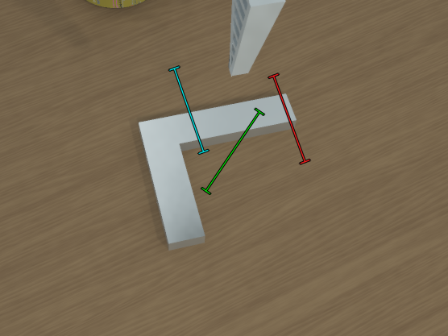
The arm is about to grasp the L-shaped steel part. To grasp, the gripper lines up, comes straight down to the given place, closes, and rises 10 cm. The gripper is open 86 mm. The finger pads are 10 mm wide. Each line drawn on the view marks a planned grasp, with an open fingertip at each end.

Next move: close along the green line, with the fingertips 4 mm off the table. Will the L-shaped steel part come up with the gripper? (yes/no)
no
